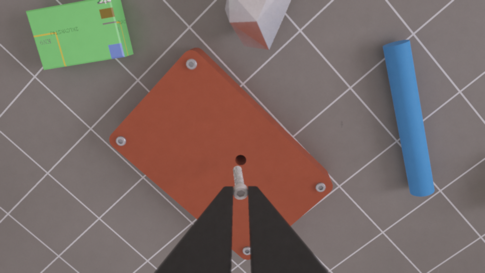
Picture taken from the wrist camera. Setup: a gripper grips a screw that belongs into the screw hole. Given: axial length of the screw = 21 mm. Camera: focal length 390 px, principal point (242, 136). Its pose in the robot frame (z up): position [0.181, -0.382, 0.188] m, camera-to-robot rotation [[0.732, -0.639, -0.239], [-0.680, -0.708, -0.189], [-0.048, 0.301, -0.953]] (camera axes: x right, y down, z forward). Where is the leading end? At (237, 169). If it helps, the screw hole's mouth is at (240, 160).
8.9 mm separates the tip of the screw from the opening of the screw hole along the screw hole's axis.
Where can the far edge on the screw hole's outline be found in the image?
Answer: (239, 165)

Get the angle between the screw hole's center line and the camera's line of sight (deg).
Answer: 21

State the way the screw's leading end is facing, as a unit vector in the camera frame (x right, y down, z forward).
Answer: [-0.08, -0.40, 0.91]

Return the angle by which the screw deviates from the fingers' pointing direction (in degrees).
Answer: 7

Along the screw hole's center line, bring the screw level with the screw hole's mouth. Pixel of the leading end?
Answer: (238, 162)

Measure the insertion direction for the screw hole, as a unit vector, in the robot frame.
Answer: [0.00, 0.00, -1.00]

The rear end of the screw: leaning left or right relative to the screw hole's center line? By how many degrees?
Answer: 8° right

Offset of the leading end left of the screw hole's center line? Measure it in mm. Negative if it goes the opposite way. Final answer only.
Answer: 0.9

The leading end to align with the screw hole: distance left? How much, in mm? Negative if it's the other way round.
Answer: -0.9

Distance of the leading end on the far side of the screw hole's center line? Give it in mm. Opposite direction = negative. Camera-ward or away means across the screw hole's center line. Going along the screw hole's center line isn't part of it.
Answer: 1.3

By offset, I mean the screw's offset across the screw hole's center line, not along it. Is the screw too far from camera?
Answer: Yes

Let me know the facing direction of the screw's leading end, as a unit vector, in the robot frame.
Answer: [-0.02, 0.16, -0.99]

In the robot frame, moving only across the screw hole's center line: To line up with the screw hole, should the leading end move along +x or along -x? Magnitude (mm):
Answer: 1.6 mm +x

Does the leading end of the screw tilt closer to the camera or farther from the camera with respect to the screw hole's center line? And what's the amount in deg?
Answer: 5° closer

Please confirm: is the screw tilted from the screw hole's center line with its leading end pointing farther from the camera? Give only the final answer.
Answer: No
